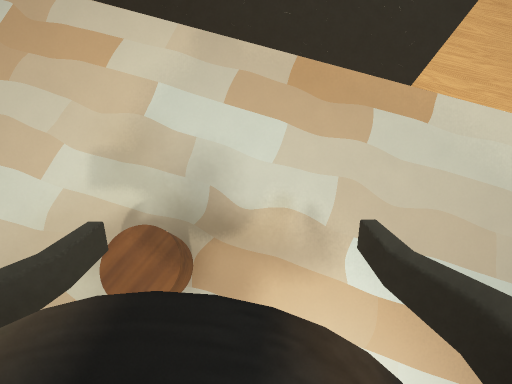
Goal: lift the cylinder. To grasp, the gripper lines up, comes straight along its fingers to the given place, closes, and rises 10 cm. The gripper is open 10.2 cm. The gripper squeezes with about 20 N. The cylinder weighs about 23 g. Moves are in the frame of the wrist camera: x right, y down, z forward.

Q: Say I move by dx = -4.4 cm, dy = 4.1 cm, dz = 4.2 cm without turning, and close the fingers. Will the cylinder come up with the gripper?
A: No

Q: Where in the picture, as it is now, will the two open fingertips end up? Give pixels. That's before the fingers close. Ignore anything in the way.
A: (66, 298) and (251, 297)
